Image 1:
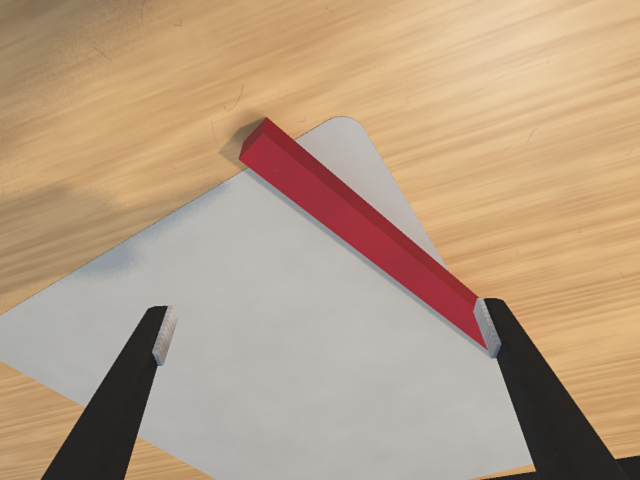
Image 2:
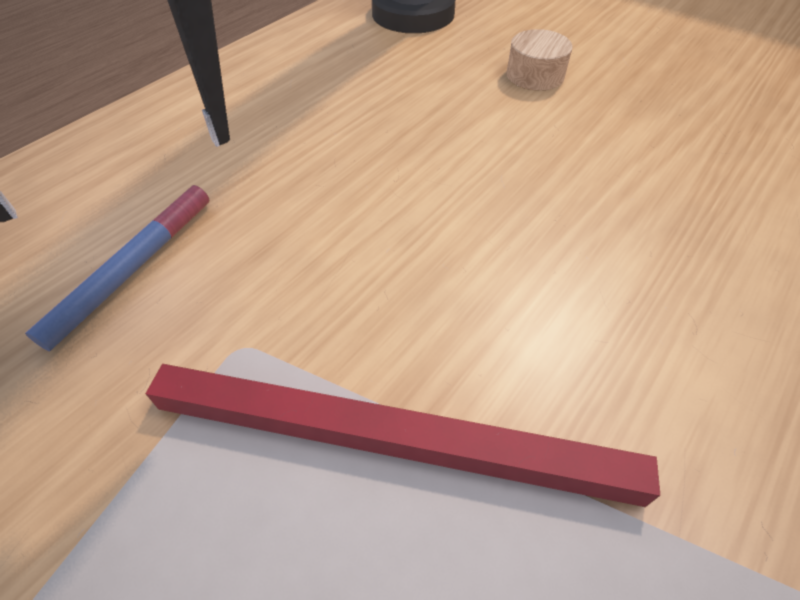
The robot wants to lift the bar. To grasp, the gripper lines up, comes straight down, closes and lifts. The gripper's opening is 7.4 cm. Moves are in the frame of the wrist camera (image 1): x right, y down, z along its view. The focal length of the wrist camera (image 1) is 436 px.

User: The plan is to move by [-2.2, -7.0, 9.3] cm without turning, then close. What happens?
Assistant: A finger catches its edge, and pushes it aside.
